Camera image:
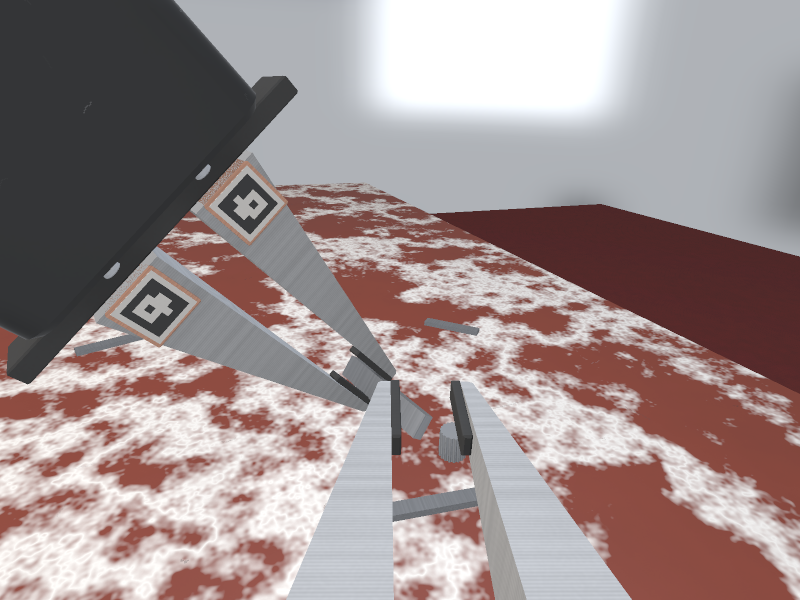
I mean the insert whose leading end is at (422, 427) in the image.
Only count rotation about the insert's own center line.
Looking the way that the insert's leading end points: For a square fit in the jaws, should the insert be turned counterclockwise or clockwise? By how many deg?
Counterclockwise, 14°
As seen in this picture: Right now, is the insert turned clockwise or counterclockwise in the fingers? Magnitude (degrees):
Counterclockwise, 14°
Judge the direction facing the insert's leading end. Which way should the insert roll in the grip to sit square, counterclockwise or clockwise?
Clockwise
